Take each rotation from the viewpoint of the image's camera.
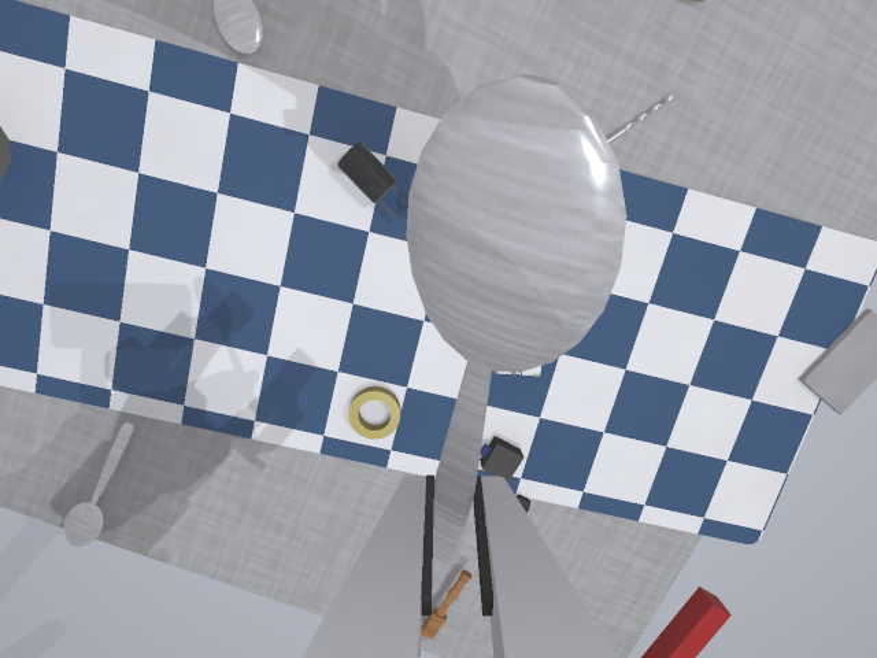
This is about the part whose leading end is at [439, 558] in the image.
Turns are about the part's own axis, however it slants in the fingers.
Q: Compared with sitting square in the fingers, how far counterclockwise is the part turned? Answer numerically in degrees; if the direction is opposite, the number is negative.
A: -27
